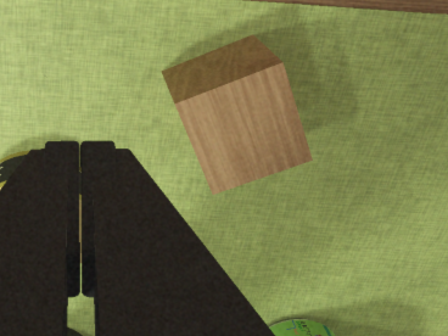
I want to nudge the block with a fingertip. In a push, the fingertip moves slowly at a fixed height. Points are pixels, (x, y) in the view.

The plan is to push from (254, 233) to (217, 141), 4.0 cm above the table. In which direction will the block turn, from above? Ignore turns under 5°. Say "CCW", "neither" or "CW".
CW

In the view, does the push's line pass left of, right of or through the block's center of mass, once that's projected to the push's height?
Left of it

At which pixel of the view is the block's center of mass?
(233, 113)

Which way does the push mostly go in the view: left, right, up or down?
up
